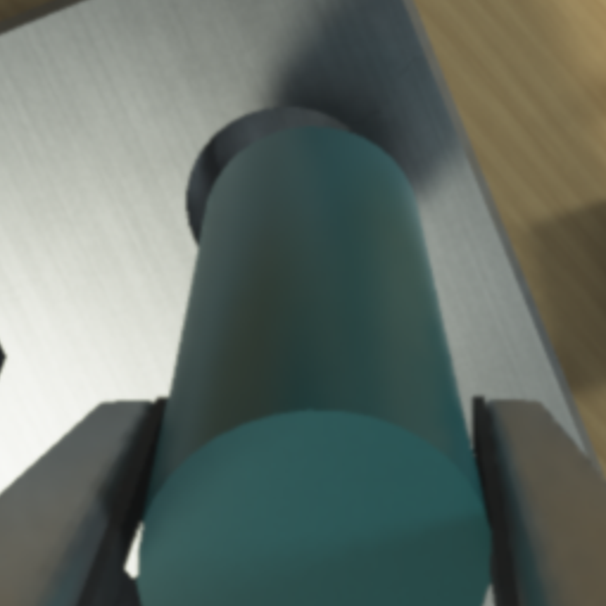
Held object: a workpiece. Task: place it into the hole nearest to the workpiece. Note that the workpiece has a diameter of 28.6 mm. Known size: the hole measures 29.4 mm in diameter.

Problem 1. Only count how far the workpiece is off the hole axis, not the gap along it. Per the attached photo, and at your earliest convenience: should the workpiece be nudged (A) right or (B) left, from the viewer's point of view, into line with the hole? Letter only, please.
B

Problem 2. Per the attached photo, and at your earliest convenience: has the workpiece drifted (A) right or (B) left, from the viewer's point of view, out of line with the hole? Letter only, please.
A

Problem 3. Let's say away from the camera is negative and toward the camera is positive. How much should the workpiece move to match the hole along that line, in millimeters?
-3 mm

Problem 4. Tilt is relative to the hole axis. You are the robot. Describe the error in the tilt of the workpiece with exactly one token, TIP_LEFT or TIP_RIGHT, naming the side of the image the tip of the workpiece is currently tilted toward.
TIP_LEFT

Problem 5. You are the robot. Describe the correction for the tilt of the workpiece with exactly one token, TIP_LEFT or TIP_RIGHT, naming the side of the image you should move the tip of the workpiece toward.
TIP_RIGHT

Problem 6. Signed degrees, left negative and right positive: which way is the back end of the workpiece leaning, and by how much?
+4°

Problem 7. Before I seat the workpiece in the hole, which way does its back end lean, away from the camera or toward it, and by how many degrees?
Away from the camera, by 3 degrees.

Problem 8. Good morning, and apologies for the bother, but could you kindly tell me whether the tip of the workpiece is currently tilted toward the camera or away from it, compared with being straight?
Toward
